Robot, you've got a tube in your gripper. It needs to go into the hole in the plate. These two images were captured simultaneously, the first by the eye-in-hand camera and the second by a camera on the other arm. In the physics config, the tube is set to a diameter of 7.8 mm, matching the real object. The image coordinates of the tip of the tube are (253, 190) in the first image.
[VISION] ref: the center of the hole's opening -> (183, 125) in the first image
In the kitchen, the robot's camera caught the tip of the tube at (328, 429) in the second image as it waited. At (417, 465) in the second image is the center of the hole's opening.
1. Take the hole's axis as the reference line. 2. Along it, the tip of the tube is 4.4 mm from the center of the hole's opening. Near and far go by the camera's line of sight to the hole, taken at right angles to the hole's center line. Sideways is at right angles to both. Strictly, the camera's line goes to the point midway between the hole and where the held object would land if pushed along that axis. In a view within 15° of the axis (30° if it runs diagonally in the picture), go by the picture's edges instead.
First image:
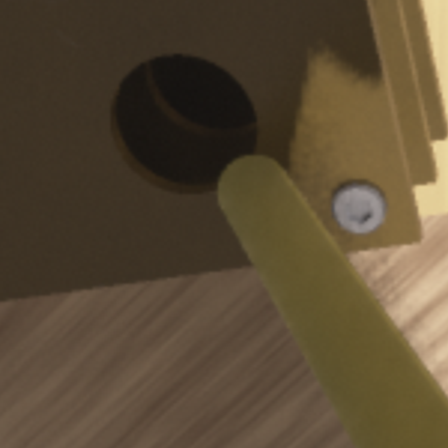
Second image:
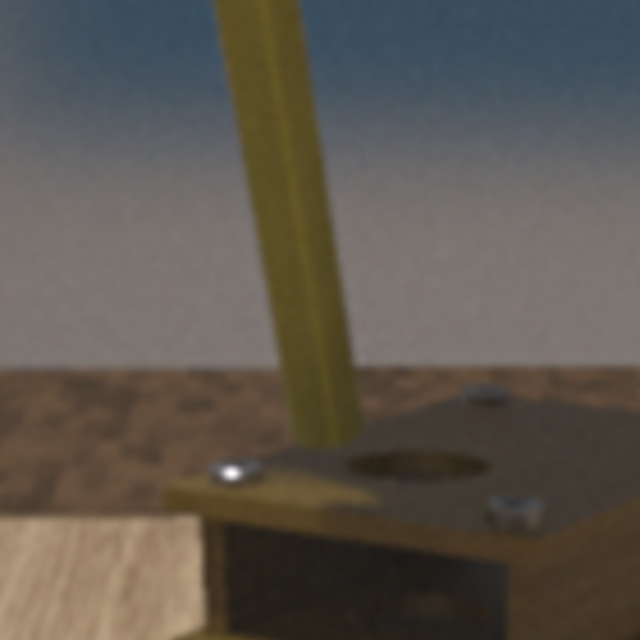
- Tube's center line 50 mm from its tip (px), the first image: (346, 336)
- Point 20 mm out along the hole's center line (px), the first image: (140, 200)
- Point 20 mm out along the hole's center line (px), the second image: (416, 274)
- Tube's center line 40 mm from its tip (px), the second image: (265, 54)
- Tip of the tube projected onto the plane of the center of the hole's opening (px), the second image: (329, 470)
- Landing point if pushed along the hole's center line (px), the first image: (261, 174)

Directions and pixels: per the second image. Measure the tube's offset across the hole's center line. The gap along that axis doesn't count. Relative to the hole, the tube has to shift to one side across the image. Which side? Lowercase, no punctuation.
right

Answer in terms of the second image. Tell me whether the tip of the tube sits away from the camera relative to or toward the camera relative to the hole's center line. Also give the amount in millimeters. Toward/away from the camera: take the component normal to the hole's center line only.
Toward, 2.3 mm

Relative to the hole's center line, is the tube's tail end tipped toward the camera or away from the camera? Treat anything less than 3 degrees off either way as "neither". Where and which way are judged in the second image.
Toward

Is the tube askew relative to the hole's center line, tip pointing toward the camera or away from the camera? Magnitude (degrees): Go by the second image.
Away, 20 degrees
